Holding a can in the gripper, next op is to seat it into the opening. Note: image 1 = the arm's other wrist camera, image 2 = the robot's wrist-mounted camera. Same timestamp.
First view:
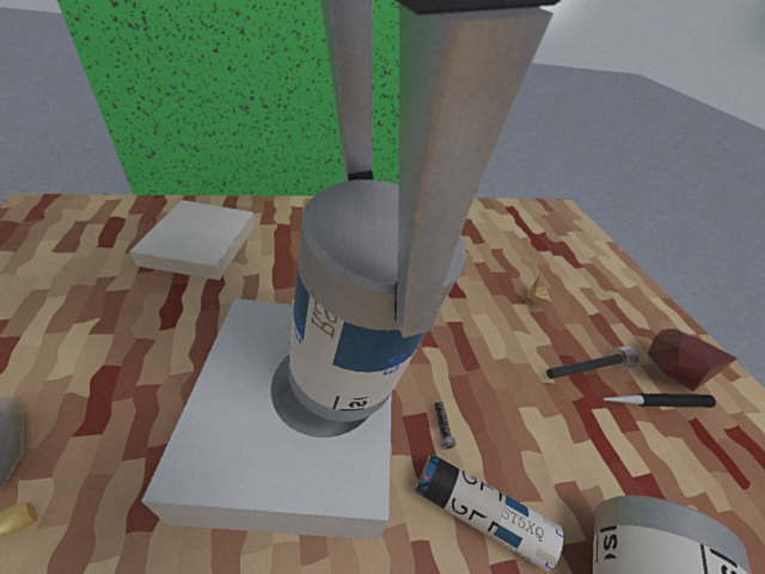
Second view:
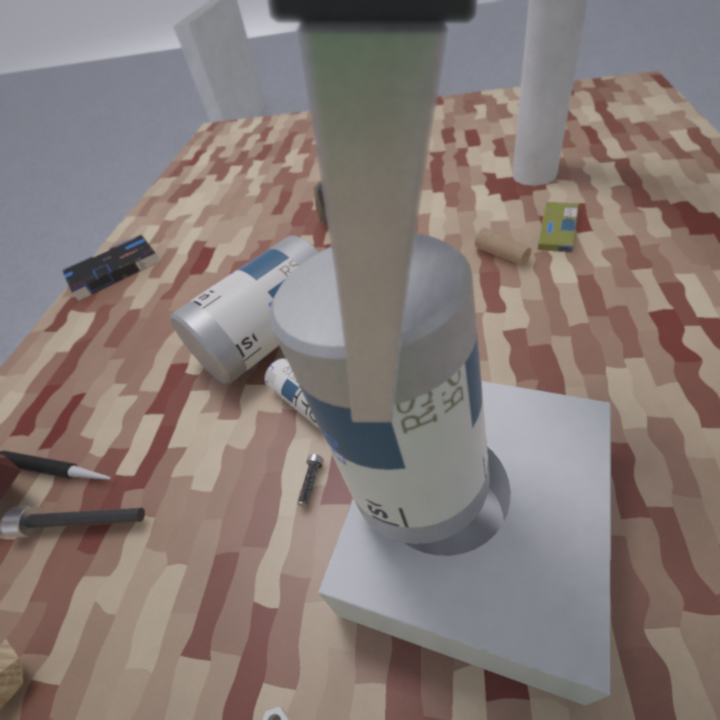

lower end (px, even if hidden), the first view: (342, 370)
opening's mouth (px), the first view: (326, 384)
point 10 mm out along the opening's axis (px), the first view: (326, 374)
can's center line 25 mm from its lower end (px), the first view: (350, 344)
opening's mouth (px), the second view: (440, 486)
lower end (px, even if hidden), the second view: (420, 479)
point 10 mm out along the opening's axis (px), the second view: (440, 475)
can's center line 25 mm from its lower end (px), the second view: (410, 443)
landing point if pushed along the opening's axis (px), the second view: (421, 489)
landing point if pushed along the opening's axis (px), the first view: (341, 379)
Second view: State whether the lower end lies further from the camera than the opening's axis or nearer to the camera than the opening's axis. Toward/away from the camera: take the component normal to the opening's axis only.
nearer
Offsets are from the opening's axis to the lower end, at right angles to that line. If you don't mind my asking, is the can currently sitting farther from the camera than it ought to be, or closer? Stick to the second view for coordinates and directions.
closer
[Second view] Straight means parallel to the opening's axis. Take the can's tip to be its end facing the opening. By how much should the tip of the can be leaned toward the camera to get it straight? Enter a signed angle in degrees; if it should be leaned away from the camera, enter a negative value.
-5.6°
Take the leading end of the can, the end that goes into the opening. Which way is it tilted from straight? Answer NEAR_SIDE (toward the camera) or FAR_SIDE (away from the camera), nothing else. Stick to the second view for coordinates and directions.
NEAR_SIDE
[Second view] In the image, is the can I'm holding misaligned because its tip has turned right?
Yes
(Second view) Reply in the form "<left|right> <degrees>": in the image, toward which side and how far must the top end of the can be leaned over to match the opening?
right 4.8
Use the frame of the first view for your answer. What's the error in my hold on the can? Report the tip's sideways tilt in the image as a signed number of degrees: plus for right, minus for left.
-6.1°
